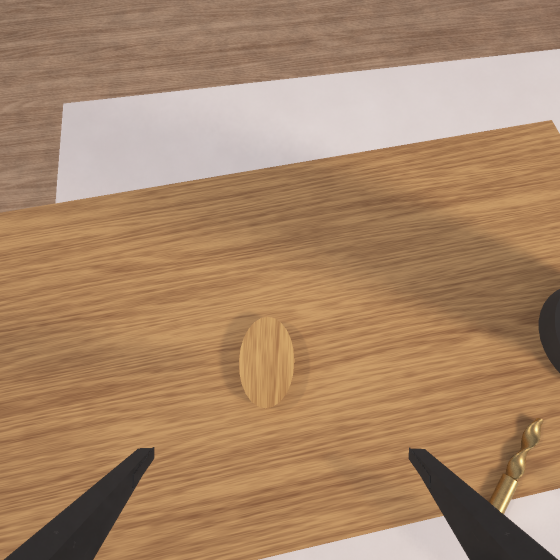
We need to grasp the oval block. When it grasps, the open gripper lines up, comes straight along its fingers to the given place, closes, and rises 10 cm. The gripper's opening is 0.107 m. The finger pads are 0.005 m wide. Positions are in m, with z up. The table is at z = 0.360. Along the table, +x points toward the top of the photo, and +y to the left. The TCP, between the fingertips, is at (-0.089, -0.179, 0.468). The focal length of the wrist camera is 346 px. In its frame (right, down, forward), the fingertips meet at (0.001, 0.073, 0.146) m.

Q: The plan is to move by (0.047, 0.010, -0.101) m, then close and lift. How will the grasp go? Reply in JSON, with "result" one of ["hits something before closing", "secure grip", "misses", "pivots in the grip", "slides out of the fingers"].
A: {"result": "secure grip"}

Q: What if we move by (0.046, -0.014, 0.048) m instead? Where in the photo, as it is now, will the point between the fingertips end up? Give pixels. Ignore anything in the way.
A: (323, 320)

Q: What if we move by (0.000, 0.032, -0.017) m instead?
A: (213, 447)

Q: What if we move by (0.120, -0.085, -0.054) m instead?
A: (406, 246)

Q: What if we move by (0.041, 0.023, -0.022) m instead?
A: (237, 360)

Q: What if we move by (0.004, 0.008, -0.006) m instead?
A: (262, 440)

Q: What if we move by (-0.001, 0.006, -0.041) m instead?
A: (269, 444)

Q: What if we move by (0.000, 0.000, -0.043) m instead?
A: (281, 441)

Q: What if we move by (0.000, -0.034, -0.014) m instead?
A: (355, 448)
